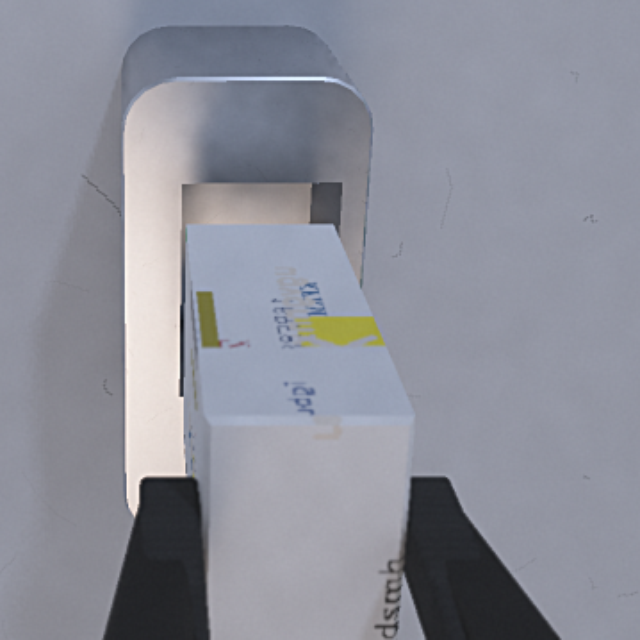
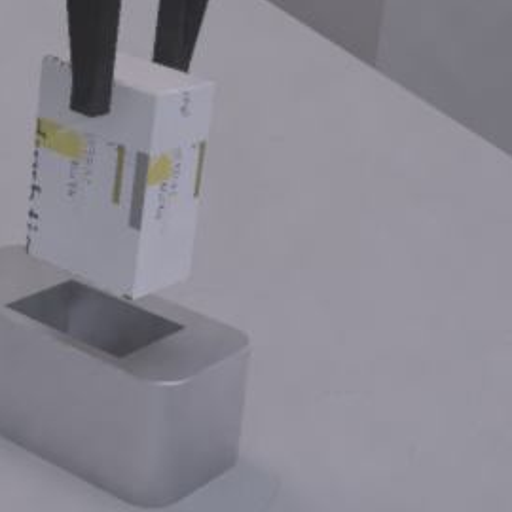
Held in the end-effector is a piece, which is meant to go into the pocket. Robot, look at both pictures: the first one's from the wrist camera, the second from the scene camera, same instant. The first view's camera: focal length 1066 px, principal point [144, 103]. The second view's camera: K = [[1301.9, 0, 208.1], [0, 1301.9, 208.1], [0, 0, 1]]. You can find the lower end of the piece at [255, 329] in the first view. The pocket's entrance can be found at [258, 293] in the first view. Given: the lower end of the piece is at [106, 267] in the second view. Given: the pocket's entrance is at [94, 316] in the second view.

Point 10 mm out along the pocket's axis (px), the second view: [96, 285]
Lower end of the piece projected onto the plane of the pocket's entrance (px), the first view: [246, 288]
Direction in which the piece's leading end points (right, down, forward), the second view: [-0.13, 0.93, 0.34]
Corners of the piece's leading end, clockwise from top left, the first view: [190, 227], [327, 227], [317, 426], [187, 426]
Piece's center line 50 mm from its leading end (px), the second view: [124, 105]
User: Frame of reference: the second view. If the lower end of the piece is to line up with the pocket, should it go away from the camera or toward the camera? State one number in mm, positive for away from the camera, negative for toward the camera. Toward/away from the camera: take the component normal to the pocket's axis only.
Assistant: -1.2
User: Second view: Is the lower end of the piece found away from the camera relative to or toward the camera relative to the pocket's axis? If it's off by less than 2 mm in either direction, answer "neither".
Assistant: neither
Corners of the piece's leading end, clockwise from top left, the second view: [28, 254], [83, 237], [184, 280], [131, 300]
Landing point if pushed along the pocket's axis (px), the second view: [102, 315]
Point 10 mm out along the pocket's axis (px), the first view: [264, 318]
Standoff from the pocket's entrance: 15.7 mm
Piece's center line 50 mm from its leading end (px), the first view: [292, 507]
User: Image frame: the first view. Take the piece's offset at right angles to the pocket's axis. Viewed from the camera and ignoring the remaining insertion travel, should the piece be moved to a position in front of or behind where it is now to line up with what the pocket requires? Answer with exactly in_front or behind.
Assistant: behind
